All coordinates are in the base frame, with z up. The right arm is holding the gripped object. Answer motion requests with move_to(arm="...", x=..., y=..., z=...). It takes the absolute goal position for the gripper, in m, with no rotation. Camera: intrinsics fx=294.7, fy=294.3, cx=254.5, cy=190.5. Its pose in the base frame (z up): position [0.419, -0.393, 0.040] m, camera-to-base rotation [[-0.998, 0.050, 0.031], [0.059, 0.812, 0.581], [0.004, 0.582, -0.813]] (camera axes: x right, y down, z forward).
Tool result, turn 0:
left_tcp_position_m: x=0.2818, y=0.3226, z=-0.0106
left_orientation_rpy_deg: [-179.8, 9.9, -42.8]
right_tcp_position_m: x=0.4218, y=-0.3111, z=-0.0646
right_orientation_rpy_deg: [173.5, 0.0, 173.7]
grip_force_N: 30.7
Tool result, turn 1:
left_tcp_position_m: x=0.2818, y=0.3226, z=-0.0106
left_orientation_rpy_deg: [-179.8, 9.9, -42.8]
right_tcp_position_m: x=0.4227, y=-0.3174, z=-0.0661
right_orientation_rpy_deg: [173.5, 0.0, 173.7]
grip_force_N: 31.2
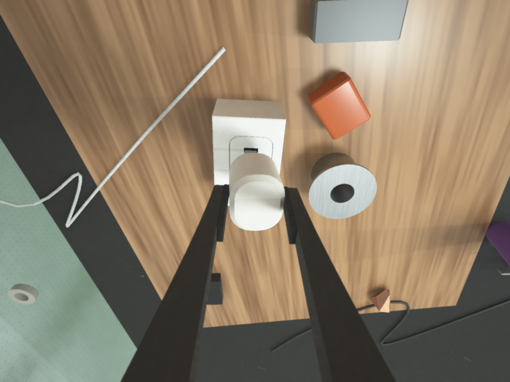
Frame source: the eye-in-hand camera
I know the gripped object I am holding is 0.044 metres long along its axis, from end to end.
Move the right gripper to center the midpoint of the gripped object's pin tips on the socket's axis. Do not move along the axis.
move_to(arm="right", x=0.4224, y=-0.3174, z=-0.0661)
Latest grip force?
31.2 N
